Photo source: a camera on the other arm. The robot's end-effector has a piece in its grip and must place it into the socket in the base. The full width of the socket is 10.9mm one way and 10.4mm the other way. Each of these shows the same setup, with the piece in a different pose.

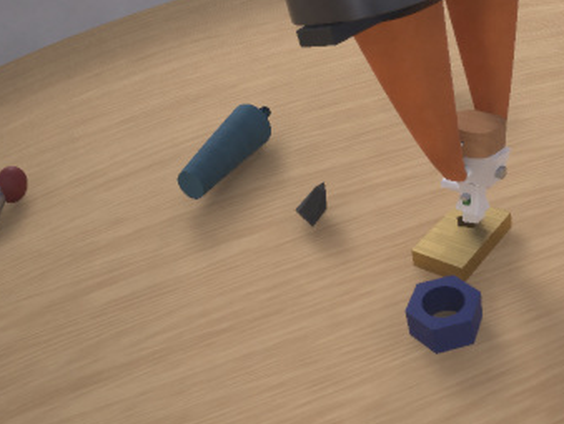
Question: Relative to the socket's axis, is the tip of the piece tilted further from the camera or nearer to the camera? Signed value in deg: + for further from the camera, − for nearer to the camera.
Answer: -6
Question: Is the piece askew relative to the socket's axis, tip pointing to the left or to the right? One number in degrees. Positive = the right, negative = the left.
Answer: -4
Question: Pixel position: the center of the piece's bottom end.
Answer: (472, 217)
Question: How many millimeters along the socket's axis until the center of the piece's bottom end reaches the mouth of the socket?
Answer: 2 mm

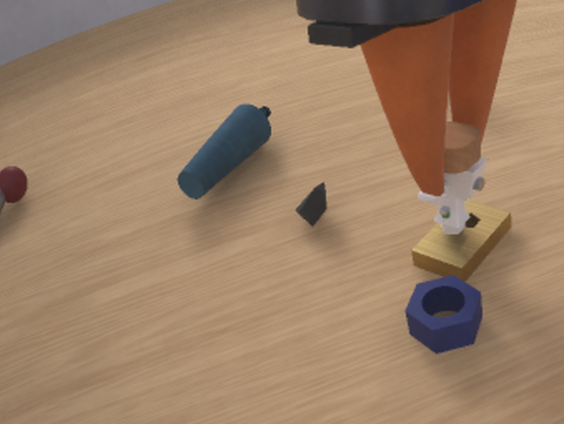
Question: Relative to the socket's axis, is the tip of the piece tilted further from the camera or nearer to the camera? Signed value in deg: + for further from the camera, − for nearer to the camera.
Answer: -3
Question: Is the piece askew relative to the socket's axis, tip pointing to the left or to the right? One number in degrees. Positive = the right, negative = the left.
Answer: -2
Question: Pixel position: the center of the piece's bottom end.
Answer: (452, 228)
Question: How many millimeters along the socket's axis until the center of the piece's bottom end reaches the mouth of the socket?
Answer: 0 mm

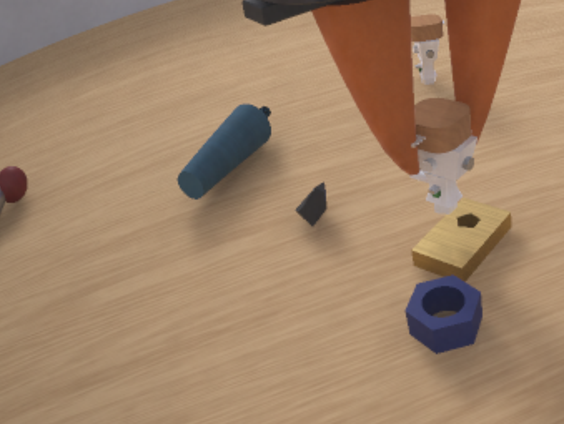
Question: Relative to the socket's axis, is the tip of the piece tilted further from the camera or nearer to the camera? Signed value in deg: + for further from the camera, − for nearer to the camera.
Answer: 0
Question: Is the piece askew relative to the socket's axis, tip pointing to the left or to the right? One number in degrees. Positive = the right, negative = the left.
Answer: 0
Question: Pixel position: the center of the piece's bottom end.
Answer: (445, 207)
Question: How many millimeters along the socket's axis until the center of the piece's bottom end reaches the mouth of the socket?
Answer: 12 mm

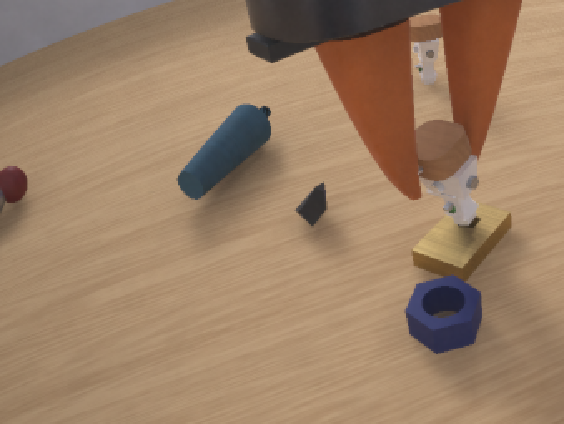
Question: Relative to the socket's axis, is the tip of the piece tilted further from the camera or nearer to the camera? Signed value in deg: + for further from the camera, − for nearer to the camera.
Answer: 7
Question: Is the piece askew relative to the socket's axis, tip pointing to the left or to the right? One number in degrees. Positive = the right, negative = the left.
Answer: 14
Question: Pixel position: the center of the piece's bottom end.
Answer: (465, 217)
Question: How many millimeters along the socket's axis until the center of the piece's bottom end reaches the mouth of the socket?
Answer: 2 mm

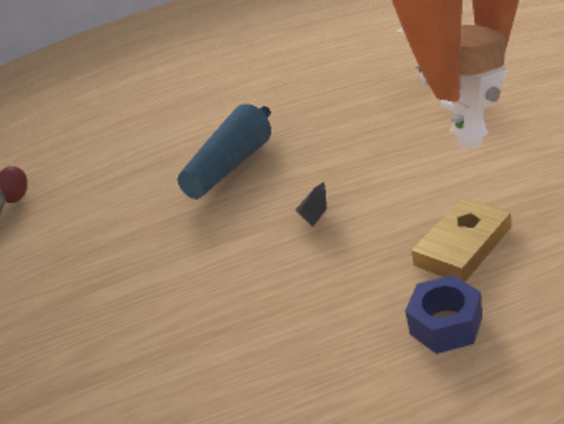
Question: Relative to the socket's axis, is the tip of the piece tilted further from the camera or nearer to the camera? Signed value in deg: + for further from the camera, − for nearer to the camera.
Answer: -1
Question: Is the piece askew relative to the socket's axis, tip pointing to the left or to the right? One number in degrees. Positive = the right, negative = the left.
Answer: -2
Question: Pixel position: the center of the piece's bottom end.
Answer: (469, 143)
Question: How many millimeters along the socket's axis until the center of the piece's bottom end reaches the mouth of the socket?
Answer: 42 mm

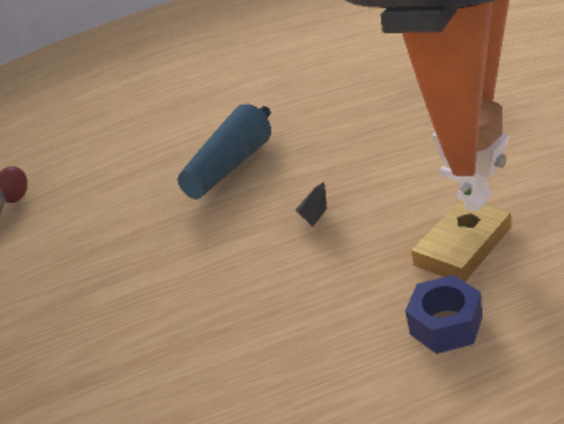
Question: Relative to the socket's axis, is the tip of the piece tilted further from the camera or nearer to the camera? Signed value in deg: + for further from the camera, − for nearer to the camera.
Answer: 0
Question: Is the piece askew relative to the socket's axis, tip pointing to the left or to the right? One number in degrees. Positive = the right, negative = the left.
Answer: 0
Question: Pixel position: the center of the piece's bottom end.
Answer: (474, 204)
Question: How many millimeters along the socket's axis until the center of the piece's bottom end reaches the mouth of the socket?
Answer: 10 mm

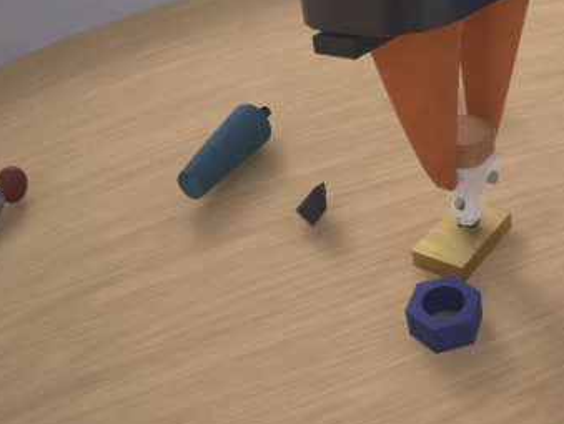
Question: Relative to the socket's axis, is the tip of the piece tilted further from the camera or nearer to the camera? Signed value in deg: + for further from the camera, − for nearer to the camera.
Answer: 0
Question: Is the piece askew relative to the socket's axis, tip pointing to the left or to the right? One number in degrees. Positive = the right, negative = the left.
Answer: 0
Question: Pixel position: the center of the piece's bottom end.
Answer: (468, 219)
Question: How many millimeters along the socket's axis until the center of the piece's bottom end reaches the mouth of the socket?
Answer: 1 mm

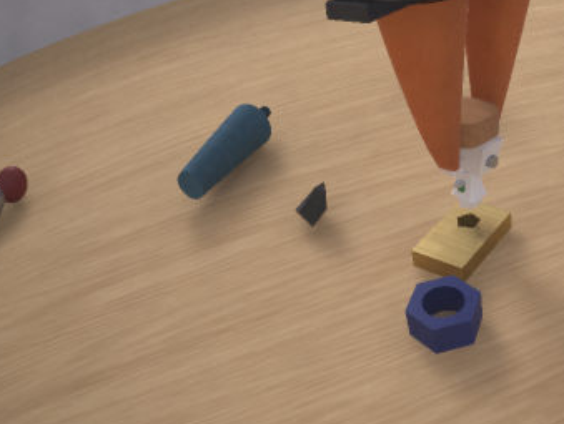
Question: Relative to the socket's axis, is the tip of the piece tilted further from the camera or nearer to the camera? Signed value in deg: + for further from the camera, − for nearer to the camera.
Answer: -2
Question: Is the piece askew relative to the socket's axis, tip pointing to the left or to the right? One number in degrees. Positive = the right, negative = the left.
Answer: -1
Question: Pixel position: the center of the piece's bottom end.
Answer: (469, 203)
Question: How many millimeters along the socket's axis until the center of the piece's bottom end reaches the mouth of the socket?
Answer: 7 mm
